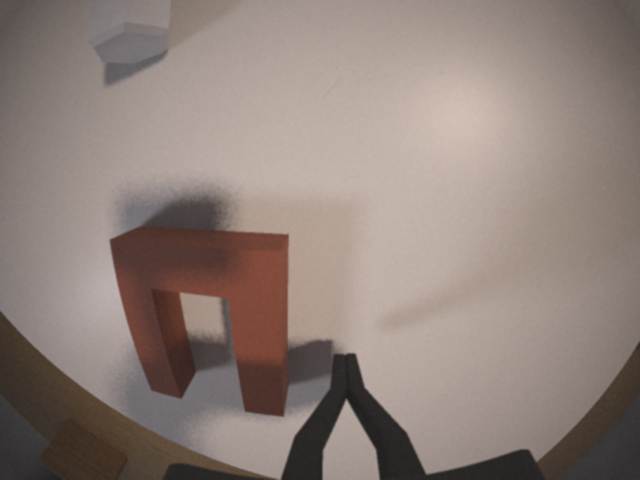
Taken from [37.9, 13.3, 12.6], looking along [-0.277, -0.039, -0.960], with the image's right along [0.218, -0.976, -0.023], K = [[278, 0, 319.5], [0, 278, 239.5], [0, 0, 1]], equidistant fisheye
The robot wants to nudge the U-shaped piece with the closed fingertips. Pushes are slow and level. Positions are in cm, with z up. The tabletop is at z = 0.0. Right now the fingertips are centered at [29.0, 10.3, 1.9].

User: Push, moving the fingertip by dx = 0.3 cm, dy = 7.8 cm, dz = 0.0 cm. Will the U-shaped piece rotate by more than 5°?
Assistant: No.
